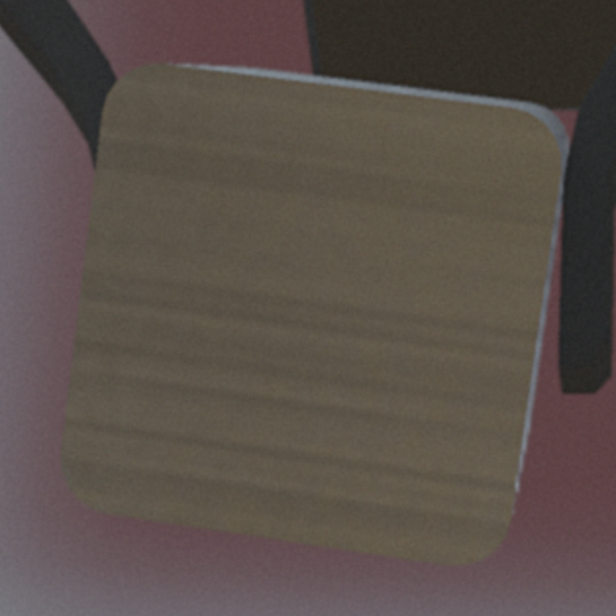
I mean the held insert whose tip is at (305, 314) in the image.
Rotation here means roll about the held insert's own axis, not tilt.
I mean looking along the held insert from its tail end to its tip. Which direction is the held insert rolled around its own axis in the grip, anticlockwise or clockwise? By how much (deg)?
8.8 degrees anticlockwise

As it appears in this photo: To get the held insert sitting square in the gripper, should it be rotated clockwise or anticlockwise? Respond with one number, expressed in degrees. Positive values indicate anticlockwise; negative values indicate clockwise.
8.8

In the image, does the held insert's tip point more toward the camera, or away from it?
Toward
